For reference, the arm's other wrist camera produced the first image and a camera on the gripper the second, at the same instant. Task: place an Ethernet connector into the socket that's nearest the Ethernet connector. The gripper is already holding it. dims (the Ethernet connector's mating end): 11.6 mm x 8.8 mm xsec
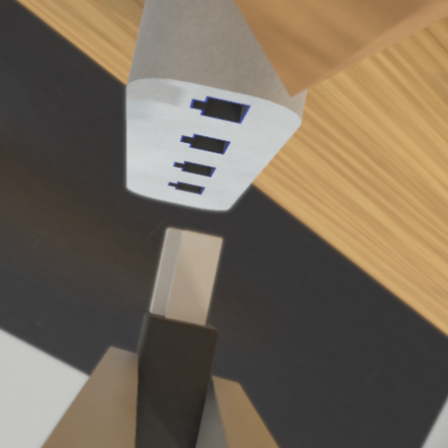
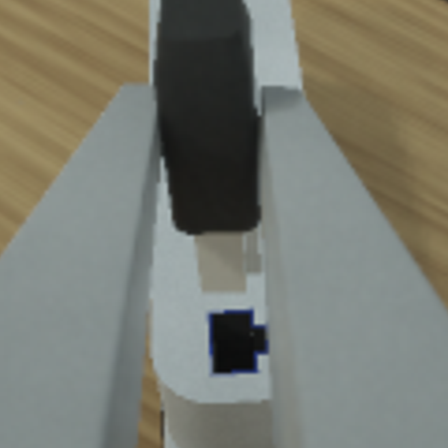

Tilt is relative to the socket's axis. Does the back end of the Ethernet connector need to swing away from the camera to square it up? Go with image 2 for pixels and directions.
No
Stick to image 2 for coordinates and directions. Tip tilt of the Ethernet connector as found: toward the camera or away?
As found, the tip is tilted 5.3° toward the camera.
